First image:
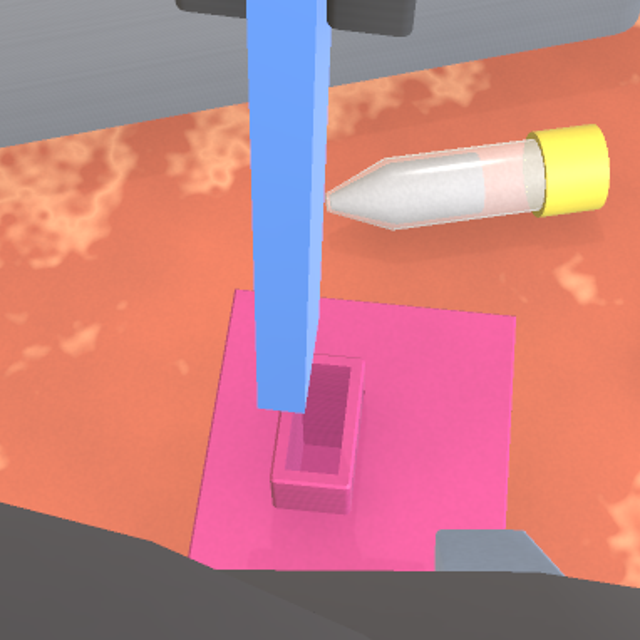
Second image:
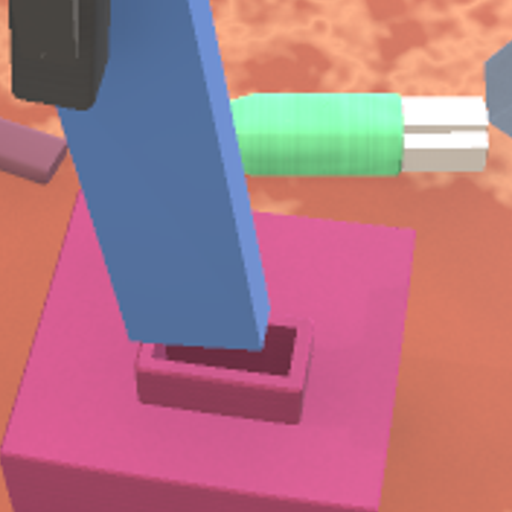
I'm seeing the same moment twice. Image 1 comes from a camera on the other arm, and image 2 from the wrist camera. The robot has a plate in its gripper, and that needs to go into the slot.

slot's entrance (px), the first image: (318, 417)
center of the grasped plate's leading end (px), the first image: (288, 363)
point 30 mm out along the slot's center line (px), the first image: (315, 286)
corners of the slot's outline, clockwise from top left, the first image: (299, 361), (351, 366), (338, 474), (284, 469)
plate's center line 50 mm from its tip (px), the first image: (292, 21)
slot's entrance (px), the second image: (224, 343)
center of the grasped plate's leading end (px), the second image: (200, 326)
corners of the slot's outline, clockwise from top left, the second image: (163, 310), (297, 328), (288, 377), (151, 358)
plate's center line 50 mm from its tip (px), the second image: (122, 21)
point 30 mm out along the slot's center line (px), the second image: (221, 196)
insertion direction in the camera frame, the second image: [0.13, 0.72, 0.68]
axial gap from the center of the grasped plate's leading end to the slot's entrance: 9.6 mm
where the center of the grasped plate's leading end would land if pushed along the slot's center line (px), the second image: (201, 368)
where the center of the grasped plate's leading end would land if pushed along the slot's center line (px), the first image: (291, 401)

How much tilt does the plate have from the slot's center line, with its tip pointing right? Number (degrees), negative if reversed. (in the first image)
-3

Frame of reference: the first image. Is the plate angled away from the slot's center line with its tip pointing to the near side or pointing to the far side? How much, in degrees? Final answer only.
near side, 7°

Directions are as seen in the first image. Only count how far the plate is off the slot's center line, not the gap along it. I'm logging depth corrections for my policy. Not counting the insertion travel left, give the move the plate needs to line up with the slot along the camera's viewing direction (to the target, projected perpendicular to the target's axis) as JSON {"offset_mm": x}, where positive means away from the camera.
{"offset_mm": -2.7}

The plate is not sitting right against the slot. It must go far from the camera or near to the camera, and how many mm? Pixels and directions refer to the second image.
Far from the camera, by 3.5 mm.

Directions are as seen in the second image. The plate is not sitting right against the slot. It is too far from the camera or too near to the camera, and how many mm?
Too near to the camera, by 3.5 mm.

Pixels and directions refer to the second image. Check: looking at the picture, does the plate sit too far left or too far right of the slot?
Too far left
